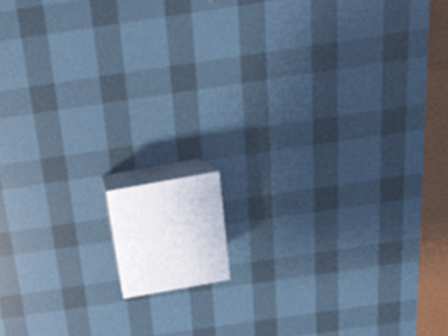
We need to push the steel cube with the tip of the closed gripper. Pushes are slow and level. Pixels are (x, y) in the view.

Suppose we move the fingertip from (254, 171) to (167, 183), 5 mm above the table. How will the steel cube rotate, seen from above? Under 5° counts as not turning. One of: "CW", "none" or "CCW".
CCW
